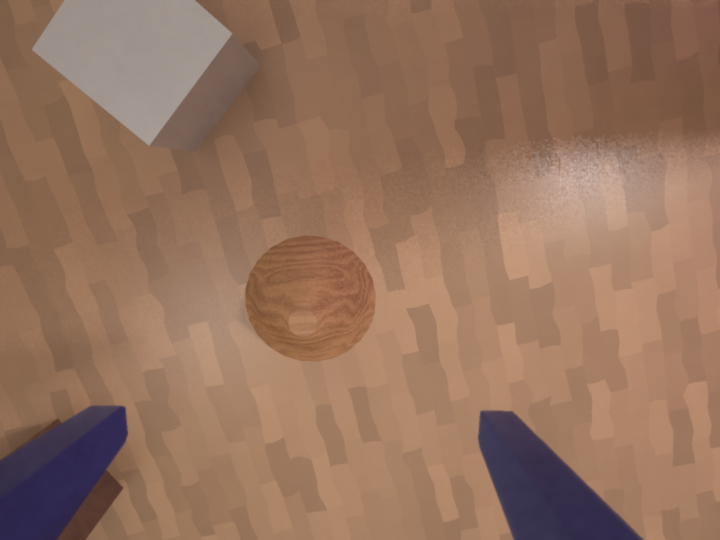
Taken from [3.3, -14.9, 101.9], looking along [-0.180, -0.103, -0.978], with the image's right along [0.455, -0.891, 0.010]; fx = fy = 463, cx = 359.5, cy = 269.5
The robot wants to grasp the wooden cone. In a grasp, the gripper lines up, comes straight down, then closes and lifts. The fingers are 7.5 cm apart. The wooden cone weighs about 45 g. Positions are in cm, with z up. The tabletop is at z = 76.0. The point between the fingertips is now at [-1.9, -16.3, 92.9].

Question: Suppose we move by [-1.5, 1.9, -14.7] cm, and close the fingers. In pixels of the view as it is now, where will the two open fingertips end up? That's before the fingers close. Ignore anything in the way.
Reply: [217, 282] and [360, 284]

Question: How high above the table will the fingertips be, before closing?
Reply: 2.2 cm

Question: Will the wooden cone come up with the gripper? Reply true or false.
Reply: false

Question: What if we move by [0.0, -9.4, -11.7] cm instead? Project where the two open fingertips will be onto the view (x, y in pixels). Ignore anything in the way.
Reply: [428, 372] and [583, 374]

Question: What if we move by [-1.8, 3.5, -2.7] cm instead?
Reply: [29, 370] and [308, 374]

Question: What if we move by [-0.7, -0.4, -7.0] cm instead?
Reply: [222, 339] and [428, 342]

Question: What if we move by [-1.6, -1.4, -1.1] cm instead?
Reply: [181, 472] and [485, 475]
